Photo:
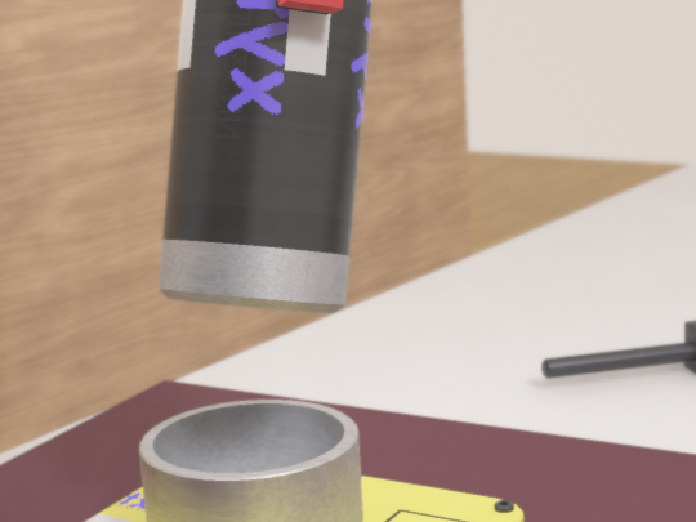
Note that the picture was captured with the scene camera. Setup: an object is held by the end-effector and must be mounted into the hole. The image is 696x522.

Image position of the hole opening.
[248, 436]

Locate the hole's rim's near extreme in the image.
[251, 472]

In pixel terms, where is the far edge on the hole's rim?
[246, 404]

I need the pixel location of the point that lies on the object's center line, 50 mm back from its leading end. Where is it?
[271, 75]

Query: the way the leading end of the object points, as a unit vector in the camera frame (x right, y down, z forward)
[-0.09, 1.00, 0.01]

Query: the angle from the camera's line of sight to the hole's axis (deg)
69 deg

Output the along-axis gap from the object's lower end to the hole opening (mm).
32.8 mm

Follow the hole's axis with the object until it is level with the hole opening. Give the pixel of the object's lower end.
[262, 446]

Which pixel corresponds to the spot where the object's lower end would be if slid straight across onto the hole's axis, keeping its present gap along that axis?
[237, 297]

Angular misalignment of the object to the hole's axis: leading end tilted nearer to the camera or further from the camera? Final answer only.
nearer

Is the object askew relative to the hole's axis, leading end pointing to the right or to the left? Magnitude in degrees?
left, 10 deg

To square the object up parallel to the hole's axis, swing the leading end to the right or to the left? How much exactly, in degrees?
right, 10 deg

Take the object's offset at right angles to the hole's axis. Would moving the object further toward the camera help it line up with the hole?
No

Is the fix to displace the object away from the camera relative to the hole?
Yes

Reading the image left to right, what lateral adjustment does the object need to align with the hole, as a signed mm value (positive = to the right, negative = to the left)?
-2.9 mm

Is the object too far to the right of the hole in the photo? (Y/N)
Y
